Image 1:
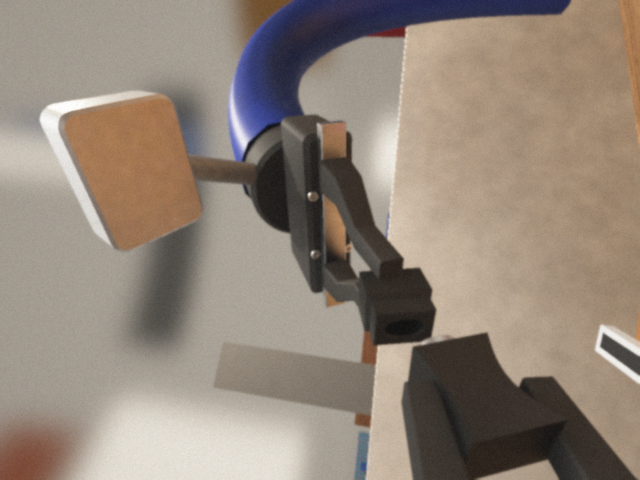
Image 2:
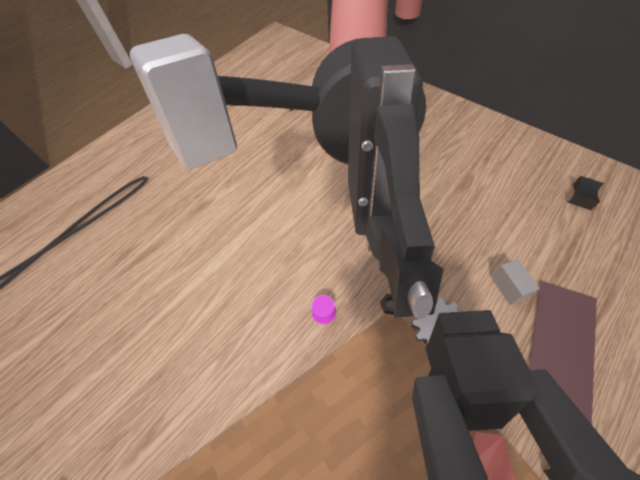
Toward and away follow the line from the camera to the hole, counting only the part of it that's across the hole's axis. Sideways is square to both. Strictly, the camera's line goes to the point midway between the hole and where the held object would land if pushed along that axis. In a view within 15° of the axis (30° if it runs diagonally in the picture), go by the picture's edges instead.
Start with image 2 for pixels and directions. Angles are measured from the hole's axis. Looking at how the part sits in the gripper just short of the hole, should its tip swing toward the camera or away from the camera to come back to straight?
Its tip should swing 7° away from the camera.
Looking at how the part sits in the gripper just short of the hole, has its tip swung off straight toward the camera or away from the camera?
Its tip has swung 7° toward the camera.
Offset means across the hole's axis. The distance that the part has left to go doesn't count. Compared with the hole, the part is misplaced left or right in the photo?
Left
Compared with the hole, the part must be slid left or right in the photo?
Right
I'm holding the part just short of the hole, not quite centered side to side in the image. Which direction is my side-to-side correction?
Rightward.
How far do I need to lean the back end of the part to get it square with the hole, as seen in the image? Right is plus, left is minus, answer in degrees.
4°
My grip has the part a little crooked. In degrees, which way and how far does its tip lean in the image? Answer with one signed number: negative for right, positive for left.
-4°
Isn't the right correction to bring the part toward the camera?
Yes
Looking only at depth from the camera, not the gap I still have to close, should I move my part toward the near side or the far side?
Toward the near side.
